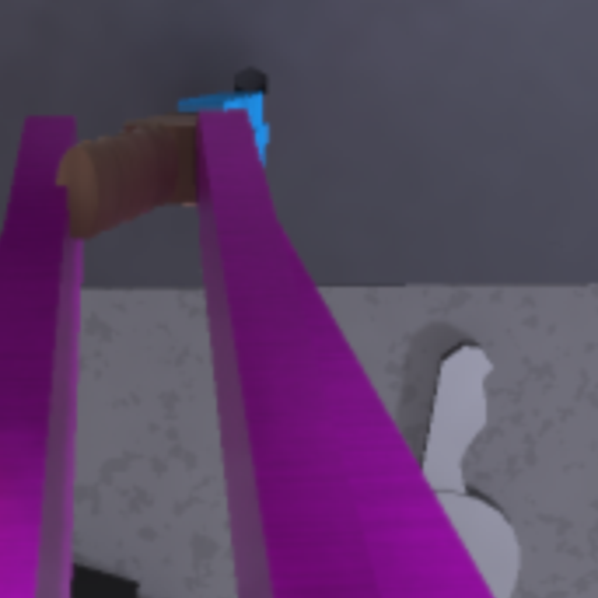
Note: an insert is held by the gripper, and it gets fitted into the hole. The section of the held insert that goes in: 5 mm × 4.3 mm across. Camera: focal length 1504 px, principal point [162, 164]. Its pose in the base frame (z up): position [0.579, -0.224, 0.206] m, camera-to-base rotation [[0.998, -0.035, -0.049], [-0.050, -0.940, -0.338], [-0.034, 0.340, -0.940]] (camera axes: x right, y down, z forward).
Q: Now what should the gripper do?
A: Tilt the insert's back end 12° right and 16° farther from the camera, pivoting on its tip. Shift the insert 2.8 mm closer to the camera. Then guide it straight in.
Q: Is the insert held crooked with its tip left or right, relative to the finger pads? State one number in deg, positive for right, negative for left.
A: 16
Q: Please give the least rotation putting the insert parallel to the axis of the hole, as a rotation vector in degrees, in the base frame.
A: [15, 12, 0]
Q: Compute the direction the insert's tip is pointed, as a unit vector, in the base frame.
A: [0.21, -0.26, -0.94]
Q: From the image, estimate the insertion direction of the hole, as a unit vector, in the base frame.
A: [0.00, 0.00, -1.00]
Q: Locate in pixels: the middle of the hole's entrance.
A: [250, 84]
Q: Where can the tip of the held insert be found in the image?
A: [250, 133]
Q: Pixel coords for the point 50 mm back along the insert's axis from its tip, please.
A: [146, 169]
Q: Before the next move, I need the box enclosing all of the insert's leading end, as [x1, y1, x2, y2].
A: [233, 115, 267, 151]
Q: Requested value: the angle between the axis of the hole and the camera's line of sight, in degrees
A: 17°
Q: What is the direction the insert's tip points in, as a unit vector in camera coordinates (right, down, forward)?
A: [0.26, -0.09, 0.96]
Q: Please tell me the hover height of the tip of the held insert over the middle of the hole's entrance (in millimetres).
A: 12.3 mm
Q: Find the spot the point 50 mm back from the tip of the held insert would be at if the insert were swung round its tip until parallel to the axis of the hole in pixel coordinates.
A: [261, 299]
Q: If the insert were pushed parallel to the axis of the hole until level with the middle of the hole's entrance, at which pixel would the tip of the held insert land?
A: [248, 104]
